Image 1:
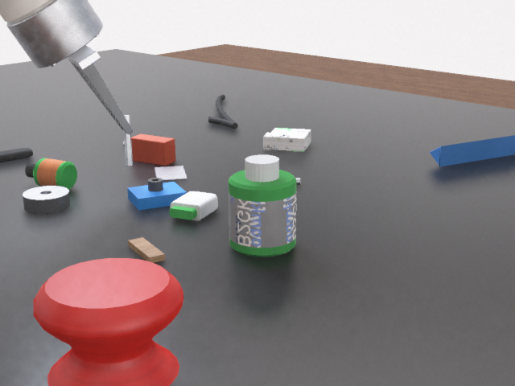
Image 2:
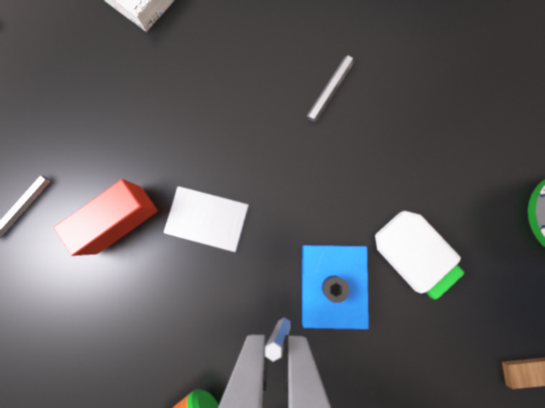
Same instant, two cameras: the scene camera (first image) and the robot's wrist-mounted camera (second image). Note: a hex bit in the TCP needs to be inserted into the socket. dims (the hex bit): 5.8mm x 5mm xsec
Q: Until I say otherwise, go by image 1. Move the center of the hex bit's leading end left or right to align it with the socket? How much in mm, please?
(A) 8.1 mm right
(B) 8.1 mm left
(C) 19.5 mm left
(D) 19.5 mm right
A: D
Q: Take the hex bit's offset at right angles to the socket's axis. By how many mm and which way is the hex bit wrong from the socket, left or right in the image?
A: 19.5 mm left
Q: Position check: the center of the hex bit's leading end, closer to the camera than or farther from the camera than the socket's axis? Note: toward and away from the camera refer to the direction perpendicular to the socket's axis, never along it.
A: farther
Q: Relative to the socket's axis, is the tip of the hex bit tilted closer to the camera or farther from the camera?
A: closer
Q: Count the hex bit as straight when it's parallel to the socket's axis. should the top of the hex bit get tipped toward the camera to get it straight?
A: yes
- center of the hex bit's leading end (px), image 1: (129,165)
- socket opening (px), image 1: (155,179)
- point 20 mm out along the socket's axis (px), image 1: (154,154)
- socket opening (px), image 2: (336,290)
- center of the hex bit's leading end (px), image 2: (284,324)
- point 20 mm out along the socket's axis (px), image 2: (345,297)
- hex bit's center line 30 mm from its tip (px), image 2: (276,343)
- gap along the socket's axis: 7.0 mm
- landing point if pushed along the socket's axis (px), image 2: (284,320)
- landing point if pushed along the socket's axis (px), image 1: (129,174)
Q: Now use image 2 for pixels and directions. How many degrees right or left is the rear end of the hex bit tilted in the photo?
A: 6° left.
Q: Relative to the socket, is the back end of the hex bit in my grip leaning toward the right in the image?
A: No
